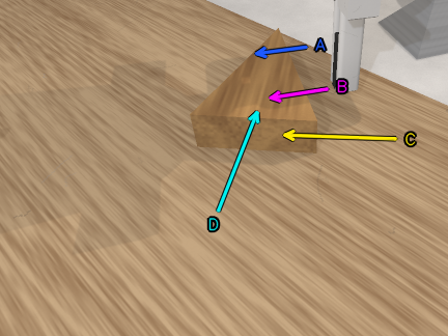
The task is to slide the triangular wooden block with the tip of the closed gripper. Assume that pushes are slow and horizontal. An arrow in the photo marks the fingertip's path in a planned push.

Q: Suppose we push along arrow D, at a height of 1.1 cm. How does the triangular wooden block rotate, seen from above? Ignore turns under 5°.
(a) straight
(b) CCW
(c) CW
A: a
